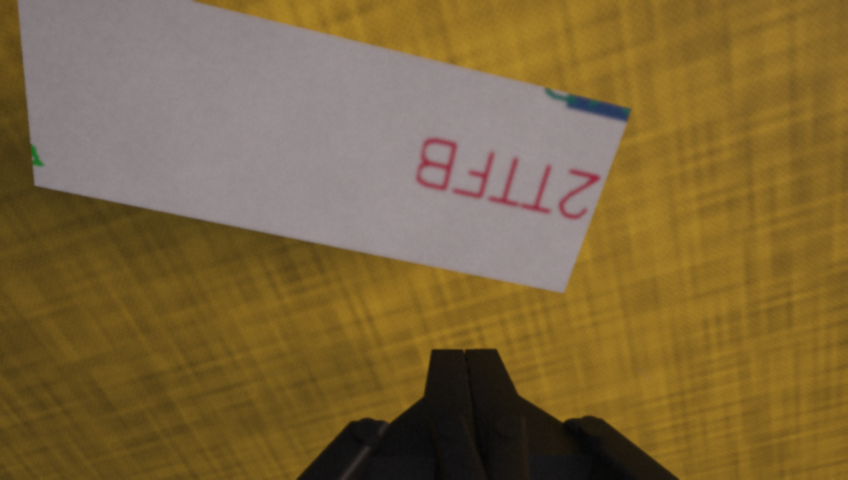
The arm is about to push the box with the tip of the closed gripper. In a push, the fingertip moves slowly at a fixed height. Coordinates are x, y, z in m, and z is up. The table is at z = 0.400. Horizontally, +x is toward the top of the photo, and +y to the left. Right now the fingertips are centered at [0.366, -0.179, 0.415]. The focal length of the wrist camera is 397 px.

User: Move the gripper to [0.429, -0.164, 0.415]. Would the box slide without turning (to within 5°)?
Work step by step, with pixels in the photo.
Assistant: The push goes from [462, 378] to [395, 107].
In the photo, it goes mostly up.
The center of mass is at [351, 136]. Projected to the push's height, it's at [356, 134].
The push's line passes right of the center of mass.
Pushing up, right of the center of mass, turns it counterclockwise.
Answer: No

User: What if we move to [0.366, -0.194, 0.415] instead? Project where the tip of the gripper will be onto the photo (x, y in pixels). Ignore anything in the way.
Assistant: [524, 378]

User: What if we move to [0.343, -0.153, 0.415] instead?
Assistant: [361, 449]

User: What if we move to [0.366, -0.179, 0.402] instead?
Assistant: [458, 347]
